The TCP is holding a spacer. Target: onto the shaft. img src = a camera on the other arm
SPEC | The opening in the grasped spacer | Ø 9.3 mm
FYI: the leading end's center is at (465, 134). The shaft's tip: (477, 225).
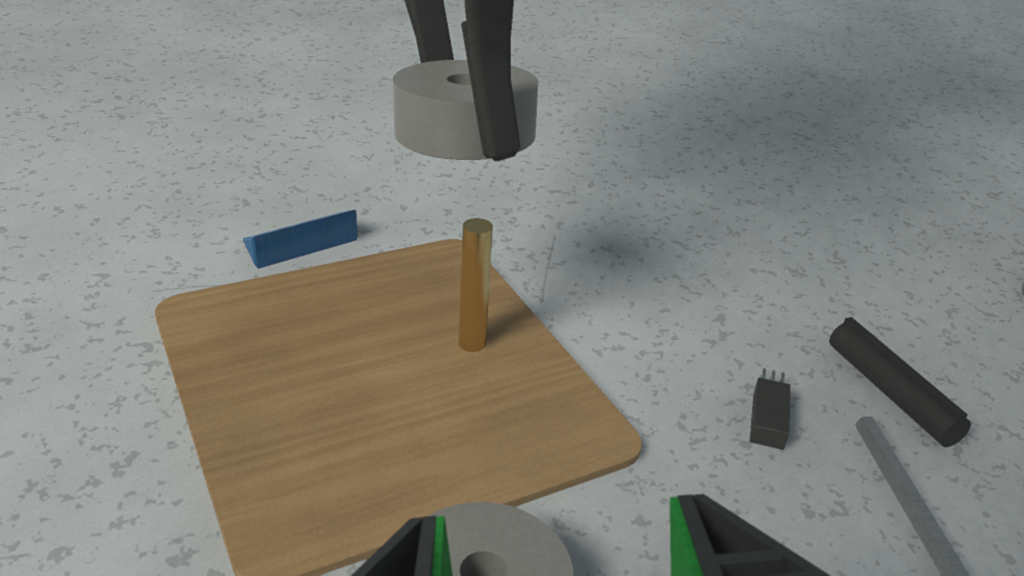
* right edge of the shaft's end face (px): (492, 226)
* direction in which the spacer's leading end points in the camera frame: [-0.03, 0.87, 0.49]
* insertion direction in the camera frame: [-0.06, 0.83, 0.56]
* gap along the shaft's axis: 22.0 mm
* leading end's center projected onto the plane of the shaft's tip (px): (462, 212)
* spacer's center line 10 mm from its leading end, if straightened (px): (466, 96)
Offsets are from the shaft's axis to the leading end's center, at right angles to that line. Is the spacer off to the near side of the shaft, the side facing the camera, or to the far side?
far
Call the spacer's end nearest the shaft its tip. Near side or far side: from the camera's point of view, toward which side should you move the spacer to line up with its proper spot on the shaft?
Near side
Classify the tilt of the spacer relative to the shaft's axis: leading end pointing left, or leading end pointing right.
right
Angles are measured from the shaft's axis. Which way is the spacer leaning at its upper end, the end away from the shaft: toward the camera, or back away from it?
Back away from it
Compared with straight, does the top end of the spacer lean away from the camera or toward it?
away
